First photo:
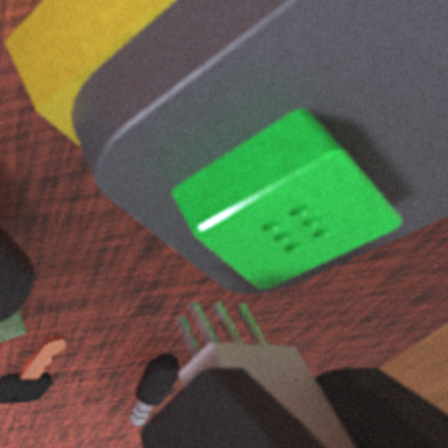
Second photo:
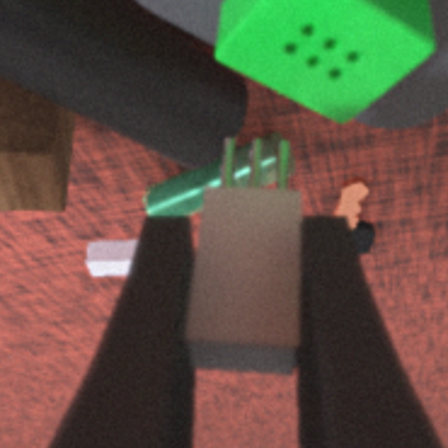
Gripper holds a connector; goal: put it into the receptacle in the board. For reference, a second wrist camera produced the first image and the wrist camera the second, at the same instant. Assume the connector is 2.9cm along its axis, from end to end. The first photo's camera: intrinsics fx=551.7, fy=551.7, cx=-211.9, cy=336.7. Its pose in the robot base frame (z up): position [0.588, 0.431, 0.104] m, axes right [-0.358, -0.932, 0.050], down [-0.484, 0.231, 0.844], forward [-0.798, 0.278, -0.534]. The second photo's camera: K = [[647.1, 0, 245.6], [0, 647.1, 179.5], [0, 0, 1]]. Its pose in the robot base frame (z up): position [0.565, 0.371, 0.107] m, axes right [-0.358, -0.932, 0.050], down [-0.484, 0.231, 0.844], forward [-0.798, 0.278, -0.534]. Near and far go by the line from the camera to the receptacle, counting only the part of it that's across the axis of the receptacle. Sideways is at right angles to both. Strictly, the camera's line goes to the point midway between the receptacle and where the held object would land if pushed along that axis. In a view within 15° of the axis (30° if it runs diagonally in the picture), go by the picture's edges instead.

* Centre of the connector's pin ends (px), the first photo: [209, 312]
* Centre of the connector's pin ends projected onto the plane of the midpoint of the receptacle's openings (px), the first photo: [194, 282]
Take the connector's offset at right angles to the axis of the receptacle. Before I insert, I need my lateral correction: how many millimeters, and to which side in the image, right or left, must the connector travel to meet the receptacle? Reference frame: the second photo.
8 mm, right
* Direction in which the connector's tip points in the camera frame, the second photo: [0.07, -0.80, 0.60]
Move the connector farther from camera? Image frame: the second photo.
No
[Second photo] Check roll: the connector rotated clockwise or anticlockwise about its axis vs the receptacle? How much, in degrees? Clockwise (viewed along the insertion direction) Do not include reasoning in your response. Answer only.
33 degrees anticlockwise
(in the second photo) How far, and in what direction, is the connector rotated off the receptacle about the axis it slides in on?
33 degrees counterclockwise
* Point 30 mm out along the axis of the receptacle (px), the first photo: [425, 412]
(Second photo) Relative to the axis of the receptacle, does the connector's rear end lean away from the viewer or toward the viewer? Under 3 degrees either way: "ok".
ok
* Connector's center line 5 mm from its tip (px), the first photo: [222, 338]
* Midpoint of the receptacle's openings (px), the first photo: [296, 229]
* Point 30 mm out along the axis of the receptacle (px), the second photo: [324, 268]
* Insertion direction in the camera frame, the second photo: [0.07, -0.80, 0.60]
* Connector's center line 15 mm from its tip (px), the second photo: [249, 248]
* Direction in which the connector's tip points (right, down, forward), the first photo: [0.07, -0.80, 0.60]
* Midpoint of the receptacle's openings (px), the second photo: [323, 53]
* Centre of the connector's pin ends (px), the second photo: [257, 150]
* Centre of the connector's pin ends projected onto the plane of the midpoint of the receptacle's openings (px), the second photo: [259, 115]
